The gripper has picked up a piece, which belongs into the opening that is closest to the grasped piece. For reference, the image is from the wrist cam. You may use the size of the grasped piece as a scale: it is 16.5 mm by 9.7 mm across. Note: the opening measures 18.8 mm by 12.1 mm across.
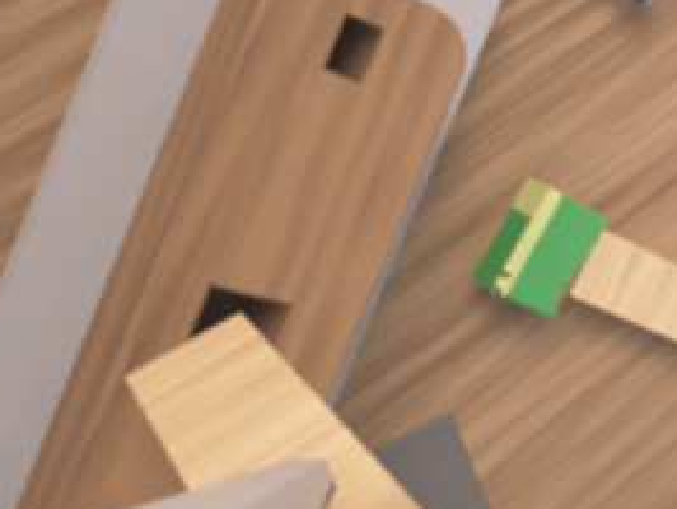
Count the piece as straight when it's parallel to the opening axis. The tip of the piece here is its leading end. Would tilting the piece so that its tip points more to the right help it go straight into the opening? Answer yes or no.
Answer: yes

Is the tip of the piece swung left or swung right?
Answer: It's swung left.

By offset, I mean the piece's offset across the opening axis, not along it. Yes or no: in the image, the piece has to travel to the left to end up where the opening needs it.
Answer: No

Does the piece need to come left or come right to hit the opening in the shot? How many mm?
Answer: Right, 4.3 mm

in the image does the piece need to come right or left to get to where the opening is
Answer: right

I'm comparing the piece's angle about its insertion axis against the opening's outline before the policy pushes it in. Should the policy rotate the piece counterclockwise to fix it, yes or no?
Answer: Yes.

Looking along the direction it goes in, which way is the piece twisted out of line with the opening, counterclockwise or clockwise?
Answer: It's twisted 42° clockwise out of line.

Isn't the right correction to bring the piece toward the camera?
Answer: No
